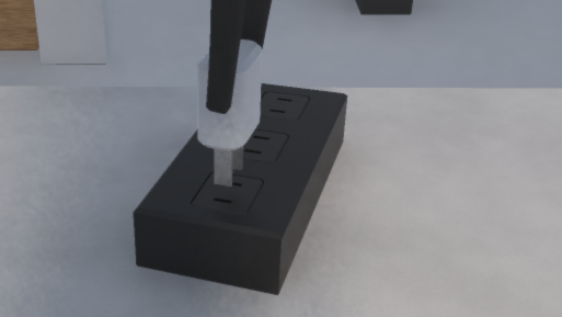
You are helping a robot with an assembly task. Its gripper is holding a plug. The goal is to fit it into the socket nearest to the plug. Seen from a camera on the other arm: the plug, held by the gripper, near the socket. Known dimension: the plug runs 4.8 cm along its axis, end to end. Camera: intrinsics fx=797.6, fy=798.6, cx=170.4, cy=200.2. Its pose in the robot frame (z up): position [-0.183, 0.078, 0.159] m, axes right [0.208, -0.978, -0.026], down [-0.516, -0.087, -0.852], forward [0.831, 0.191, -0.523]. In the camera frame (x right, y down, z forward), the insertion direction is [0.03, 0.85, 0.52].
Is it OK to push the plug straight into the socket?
Yes. It's lined up and straight, so slide it straight in.
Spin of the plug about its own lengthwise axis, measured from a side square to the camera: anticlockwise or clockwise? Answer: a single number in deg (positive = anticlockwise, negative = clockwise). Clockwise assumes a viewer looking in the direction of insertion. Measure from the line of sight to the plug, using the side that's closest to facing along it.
-17
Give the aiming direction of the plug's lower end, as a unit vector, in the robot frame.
[0.00, 0.00, -1.00]
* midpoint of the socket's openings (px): [228, 192]
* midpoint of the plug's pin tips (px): [228, 176]
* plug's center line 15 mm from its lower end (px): [229, 140]
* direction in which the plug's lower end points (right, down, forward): [0.03, 0.85, 0.52]
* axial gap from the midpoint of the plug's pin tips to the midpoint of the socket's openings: 6.6 mm
